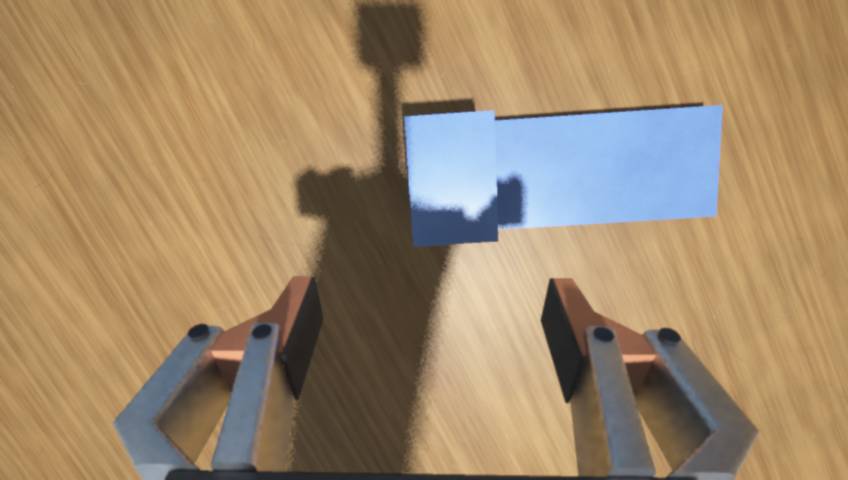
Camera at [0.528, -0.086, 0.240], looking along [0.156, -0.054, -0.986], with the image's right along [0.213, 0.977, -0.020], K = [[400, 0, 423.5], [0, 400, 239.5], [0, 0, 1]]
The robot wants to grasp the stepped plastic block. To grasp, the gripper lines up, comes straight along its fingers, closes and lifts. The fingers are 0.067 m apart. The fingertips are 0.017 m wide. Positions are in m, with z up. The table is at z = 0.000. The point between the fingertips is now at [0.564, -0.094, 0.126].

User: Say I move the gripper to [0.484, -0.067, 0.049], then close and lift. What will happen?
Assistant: The fingers miss it, and close on air.

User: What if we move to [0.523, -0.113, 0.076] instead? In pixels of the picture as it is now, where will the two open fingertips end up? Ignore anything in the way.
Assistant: [282, 177] and [446, 177]

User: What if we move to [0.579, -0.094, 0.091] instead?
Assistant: [353, 307] and [526, 308]

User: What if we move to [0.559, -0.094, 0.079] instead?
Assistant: [347, 252] and [510, 253]

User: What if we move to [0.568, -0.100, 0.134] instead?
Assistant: [292, 328] and [532, 330]

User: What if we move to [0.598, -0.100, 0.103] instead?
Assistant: [345, 369] and [527, 371]

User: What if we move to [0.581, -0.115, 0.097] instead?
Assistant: [296, 328] and [474, 330]

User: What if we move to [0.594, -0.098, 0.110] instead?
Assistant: [341, 369] and [533, 371]
